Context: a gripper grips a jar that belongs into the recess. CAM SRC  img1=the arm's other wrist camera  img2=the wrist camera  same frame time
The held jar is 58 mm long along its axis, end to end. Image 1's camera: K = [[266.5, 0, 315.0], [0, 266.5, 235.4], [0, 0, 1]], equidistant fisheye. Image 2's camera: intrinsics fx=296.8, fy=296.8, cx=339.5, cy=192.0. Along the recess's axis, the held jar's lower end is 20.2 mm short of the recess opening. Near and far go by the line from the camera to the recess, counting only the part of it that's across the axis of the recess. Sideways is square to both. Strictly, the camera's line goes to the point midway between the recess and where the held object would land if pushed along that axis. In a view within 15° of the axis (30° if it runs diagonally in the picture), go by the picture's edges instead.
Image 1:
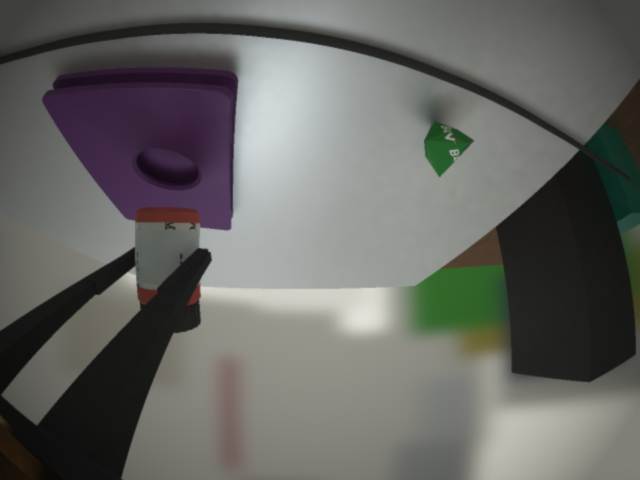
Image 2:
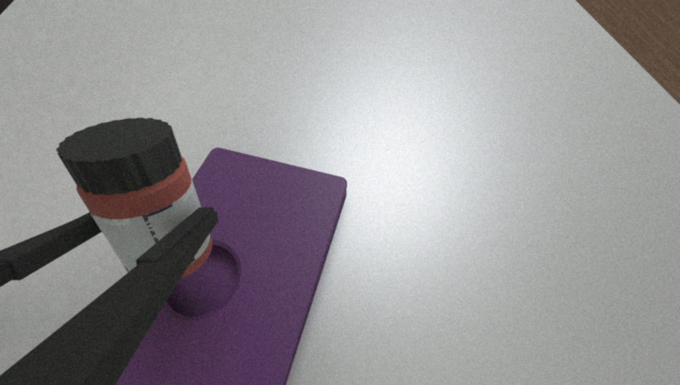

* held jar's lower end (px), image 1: (167, 209)
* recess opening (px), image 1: (166, 171)
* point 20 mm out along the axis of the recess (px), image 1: (156, 205)
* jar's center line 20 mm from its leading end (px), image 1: (167, 249)
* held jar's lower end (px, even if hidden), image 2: (173, 255)
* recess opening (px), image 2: (200, 277)
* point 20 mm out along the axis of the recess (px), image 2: (182, 264)
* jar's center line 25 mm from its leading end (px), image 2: (153, 213)
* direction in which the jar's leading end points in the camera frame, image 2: [-0.02, 0.80, 0.60]
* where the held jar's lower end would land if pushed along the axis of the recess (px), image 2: (192, 269)
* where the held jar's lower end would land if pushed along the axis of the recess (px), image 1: (176, 174)
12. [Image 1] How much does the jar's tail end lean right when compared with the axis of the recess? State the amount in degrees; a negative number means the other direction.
12
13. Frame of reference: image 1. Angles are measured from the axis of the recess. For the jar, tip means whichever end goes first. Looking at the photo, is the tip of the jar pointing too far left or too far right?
It's pointing too far left.
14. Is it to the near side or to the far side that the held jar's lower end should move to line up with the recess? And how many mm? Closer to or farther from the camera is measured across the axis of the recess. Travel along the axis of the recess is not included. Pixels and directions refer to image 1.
0.1 mm to the near side
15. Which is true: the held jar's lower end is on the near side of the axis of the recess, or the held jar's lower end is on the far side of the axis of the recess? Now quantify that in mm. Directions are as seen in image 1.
0.1 mm to the far side
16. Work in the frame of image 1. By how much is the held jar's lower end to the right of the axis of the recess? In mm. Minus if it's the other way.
6.3
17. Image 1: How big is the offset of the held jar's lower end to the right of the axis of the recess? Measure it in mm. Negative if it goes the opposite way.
6.3
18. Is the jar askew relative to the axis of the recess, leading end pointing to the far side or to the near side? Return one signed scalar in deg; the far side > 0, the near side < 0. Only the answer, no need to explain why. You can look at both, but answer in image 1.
-18
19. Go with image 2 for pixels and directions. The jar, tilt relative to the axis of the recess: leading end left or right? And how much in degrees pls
1° left
